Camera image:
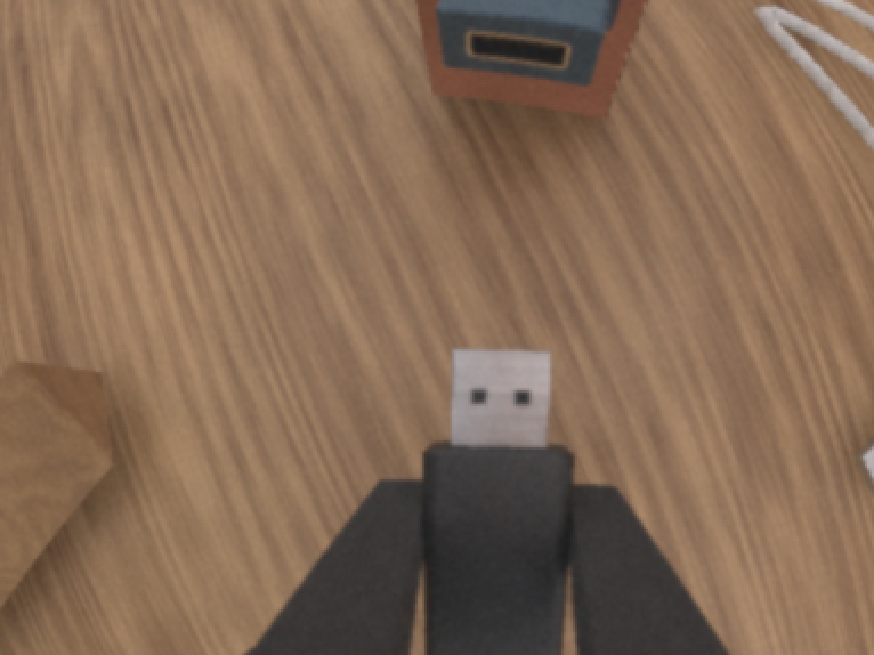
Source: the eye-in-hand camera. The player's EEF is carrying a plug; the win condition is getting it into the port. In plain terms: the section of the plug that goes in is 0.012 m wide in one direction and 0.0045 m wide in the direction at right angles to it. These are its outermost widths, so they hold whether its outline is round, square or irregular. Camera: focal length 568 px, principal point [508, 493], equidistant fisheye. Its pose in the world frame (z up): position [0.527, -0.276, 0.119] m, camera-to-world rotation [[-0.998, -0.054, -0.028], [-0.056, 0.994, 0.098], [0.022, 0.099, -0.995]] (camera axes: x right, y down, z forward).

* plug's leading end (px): [501, 350]
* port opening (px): [517, 49]
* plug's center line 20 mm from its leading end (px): [497, 508]
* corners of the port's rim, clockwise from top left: [469, 32], [567, 45], [563, 66], [471, 54]
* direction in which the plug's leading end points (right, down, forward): [0.03, -0.98, -0.20]
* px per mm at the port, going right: 7.8
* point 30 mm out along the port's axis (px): [476, 249]
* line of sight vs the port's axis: 51°
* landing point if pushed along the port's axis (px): [548, 85]
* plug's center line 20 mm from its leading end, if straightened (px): [476, 509]
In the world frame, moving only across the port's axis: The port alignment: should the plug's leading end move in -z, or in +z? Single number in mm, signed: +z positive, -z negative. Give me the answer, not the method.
+8
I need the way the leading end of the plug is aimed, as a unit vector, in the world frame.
[0.03, -0.99, 0.10]
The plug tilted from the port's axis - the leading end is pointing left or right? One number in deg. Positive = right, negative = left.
-8
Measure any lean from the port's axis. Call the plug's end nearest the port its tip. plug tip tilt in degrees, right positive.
-8
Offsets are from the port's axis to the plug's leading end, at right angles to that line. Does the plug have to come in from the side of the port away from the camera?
Yes
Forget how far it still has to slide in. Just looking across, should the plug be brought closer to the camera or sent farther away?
closer
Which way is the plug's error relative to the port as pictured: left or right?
Right
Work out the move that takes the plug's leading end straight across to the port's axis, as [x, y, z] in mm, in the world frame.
[4.6, -0.5, 7.6]
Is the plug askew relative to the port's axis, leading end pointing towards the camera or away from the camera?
towards
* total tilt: 10°
